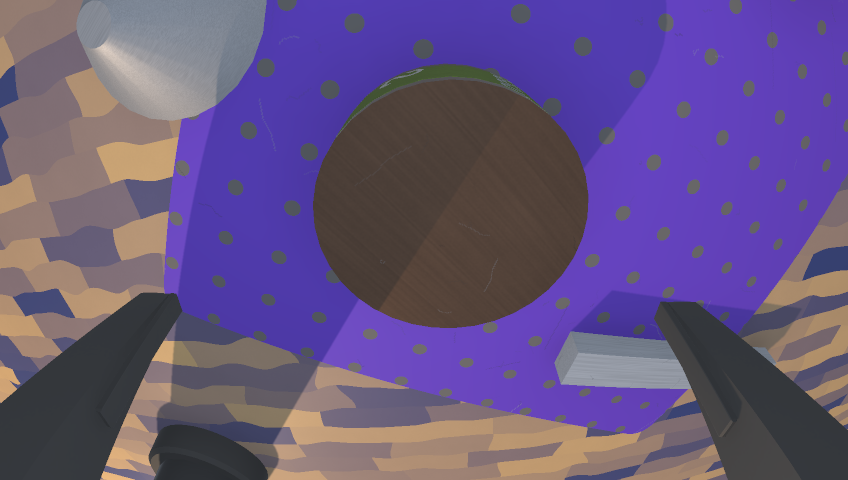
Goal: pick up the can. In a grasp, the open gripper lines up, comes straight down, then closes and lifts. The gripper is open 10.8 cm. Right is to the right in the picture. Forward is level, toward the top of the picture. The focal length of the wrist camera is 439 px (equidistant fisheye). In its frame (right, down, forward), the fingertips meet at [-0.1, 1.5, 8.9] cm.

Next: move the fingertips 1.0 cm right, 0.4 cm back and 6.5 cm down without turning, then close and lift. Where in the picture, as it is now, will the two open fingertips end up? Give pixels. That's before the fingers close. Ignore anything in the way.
[292, 195] and [599, 201]

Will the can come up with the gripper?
Yes.
